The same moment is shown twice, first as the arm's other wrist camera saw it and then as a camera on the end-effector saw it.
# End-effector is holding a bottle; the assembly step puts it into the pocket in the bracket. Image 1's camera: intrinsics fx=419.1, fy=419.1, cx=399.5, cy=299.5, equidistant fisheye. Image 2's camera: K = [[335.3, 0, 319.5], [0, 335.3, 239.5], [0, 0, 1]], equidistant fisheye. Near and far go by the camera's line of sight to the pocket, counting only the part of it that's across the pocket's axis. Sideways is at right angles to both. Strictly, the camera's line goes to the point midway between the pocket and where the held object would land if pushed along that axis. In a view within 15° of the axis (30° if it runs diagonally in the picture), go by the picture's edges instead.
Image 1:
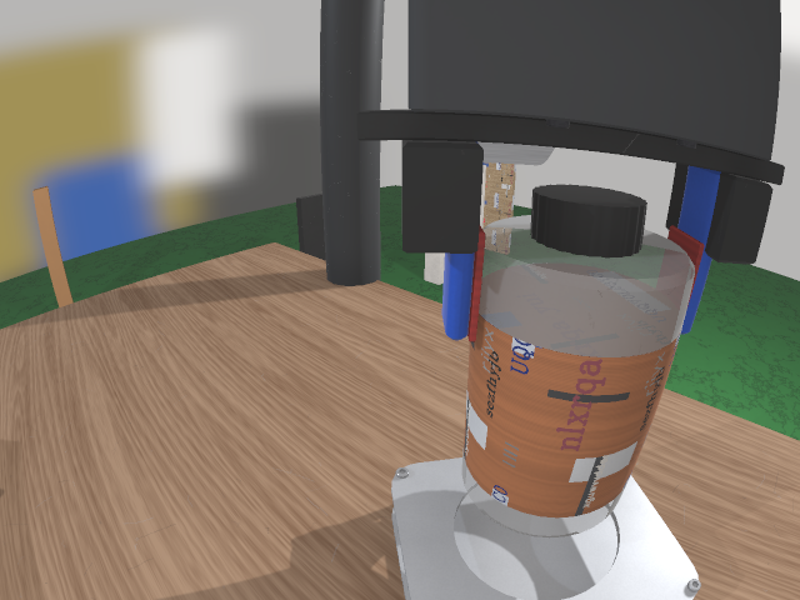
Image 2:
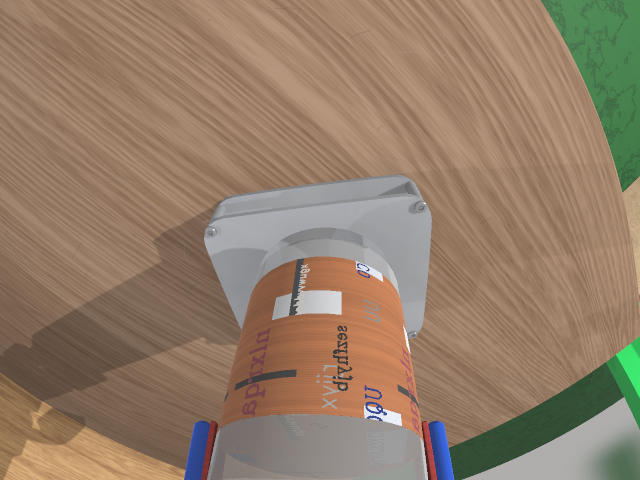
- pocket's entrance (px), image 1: (539, 526)
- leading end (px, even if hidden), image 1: (543, 473)
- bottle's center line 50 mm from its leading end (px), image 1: (568, 359)
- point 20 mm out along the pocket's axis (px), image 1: (552, 493)
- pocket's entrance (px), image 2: (325, 283)
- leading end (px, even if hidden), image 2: (325, 293)
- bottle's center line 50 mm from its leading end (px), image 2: (321, 399)
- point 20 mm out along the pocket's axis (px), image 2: (325, 314)
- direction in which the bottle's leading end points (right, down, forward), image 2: [0.04, -0.58, 0.82]
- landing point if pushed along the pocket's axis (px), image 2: (325, 265)
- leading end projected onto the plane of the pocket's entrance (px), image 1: (533, 504)
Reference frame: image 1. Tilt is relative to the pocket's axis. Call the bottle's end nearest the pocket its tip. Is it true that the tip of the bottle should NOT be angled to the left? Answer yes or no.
no
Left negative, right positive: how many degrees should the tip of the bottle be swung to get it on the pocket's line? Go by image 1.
-2°
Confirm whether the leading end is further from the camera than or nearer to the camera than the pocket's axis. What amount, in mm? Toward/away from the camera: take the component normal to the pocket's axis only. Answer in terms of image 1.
further, 9.8 mm
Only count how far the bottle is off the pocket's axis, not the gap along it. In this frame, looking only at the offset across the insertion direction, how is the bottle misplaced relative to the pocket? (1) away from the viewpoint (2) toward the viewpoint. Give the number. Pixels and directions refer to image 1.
1
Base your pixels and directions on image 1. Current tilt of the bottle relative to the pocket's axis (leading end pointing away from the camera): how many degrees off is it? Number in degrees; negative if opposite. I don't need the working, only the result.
+1
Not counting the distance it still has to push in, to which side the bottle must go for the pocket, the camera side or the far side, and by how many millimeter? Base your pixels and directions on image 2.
To the far side, 11.2 mm.
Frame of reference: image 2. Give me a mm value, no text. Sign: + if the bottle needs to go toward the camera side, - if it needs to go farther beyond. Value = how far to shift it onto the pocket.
-11.2
